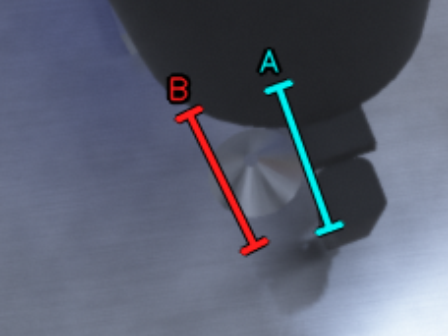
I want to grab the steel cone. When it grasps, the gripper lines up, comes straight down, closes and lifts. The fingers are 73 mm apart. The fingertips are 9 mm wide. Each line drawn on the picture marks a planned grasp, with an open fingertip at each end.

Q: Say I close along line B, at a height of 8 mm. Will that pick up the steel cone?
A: No
